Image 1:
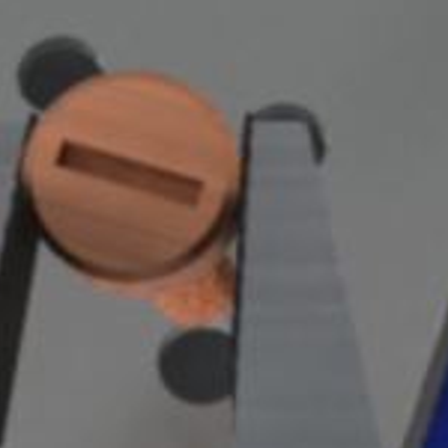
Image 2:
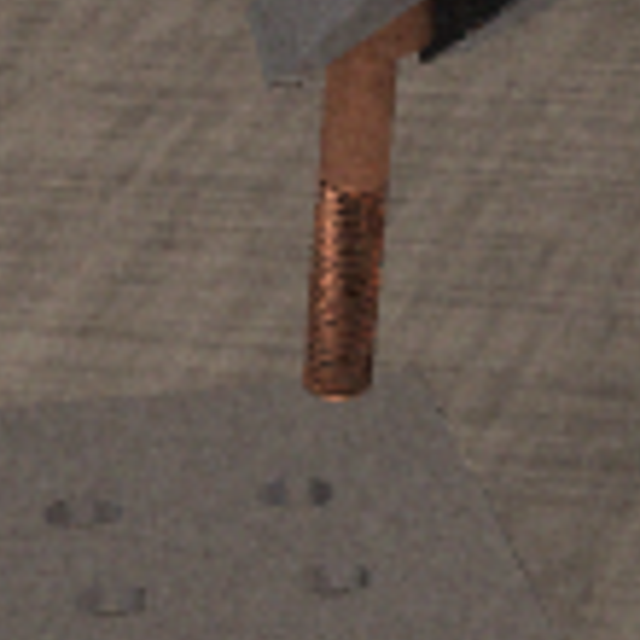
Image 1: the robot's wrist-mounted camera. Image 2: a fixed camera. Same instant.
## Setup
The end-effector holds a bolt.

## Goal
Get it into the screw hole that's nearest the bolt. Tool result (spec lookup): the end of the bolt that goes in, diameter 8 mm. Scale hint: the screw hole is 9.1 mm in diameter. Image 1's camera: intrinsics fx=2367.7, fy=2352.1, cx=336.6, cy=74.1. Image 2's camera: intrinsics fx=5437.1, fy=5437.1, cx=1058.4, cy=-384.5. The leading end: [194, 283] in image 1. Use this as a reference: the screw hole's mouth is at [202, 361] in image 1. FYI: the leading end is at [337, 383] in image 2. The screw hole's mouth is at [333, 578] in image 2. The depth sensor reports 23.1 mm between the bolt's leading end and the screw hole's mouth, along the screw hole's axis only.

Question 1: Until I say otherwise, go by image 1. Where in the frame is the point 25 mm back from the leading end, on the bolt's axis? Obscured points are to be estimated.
[167, 238]
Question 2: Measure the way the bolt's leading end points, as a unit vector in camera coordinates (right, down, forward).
[0.03, 0.23, 0.97]
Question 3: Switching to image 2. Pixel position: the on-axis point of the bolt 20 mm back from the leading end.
[349, 227]
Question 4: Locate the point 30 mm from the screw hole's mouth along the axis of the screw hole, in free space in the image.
[333, 328]
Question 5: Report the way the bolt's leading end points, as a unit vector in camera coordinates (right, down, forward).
[-0.12, 0.92, 0.38]
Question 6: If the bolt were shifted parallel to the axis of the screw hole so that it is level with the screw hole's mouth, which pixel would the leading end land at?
[337, 576]
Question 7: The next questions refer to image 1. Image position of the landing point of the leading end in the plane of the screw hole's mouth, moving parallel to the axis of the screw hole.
[209, 356]
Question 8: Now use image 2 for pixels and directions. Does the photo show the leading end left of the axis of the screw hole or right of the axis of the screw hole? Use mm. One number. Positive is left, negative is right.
-0.4
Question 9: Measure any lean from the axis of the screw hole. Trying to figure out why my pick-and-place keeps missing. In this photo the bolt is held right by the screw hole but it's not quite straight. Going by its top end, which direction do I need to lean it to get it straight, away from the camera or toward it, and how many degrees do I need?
Away from the camera, 9°
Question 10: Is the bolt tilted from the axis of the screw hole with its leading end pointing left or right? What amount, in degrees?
4° left
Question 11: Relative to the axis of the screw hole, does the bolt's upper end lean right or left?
right
